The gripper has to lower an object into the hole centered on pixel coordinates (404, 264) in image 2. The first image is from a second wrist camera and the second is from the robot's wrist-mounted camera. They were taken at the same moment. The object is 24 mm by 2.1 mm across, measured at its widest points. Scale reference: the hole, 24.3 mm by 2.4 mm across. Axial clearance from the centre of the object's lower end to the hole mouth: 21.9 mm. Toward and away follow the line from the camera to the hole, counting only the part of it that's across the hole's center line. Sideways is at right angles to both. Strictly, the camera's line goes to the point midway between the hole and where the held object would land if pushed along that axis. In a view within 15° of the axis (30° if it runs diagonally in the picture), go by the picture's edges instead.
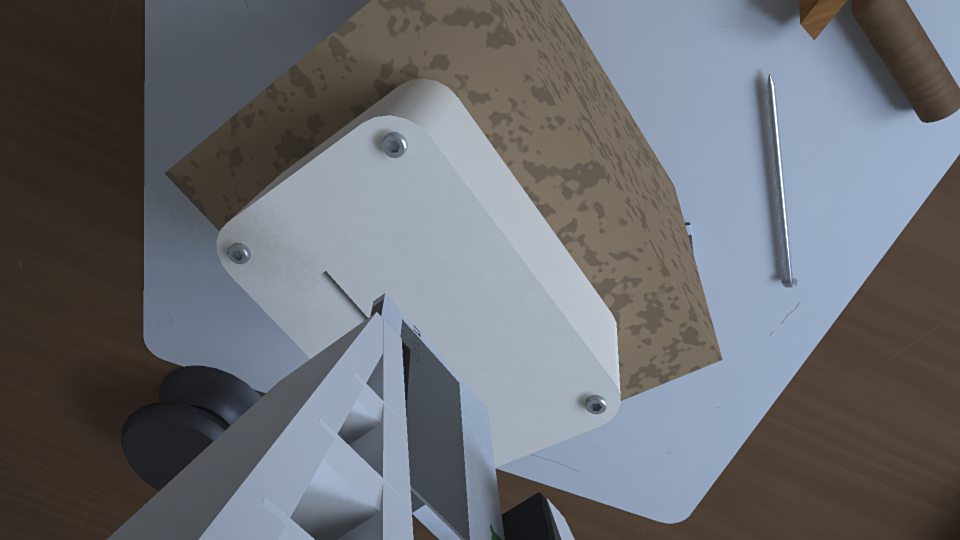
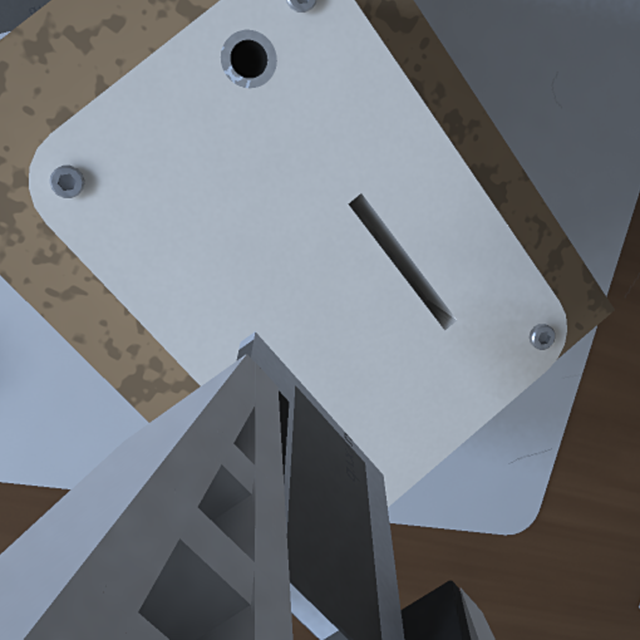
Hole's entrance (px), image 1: [364, 321]
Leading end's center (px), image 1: [432, 355]
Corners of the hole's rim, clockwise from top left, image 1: [316, 276], [325, 270], [409, 364], [400, 369]
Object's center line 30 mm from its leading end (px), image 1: [432, 507]
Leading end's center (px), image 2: [315, 410]
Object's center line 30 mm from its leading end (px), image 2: [313, 600]
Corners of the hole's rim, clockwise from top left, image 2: [347, 204], [361, 192], [457, 320], [444, 330]
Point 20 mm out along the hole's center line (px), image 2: [456, 297]
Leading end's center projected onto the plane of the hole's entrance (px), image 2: [282, 353]
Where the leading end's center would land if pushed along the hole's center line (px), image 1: [459, 277]

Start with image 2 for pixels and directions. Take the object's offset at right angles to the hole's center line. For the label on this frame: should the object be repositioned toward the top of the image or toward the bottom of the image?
Top

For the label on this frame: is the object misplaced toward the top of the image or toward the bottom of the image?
Bottom

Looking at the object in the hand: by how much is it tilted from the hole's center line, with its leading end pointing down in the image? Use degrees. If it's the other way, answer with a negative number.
-8

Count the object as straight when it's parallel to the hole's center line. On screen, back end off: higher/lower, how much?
Lower, 8°

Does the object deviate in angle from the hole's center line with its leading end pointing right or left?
Right

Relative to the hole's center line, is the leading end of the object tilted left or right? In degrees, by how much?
Right, 12°

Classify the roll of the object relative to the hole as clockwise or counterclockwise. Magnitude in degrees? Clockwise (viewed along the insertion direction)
0°
